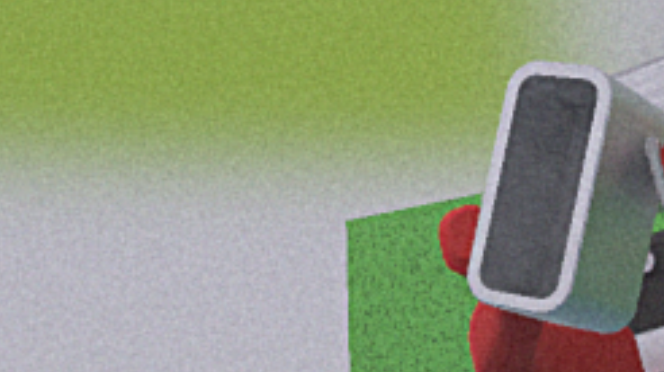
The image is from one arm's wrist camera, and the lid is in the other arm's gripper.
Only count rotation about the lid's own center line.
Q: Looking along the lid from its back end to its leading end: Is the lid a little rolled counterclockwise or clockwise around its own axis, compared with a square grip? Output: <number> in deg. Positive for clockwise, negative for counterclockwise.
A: -28
